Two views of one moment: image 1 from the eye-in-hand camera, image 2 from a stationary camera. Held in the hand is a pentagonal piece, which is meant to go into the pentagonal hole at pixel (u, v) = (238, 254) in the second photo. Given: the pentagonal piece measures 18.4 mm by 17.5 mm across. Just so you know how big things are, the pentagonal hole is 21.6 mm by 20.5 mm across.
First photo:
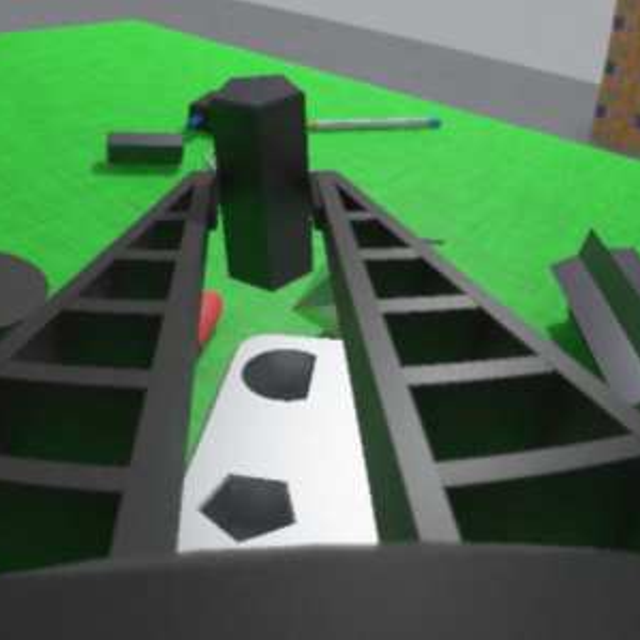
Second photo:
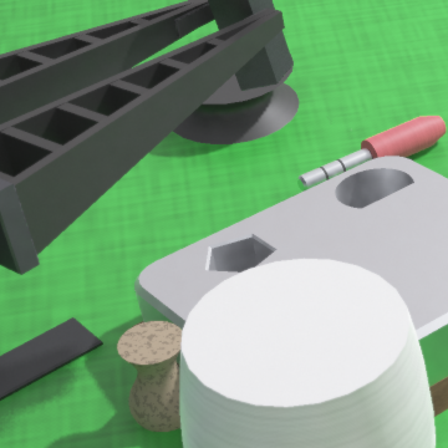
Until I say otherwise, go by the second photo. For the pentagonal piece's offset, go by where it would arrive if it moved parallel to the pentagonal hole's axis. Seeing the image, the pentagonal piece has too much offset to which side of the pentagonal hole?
The right
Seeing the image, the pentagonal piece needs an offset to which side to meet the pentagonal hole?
The left
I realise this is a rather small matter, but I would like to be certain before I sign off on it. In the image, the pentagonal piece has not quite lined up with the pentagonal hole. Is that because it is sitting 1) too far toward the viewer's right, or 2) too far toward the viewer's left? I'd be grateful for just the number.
1
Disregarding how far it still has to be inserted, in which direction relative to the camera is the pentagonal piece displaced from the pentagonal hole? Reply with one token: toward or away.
away
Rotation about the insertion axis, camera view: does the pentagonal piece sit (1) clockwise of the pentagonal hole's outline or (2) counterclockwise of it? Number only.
2
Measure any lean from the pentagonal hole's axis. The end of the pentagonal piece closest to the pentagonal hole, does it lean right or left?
It leans right.
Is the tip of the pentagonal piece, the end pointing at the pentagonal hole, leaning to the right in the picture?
Yes
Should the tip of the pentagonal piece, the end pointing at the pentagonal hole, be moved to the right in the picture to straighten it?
No
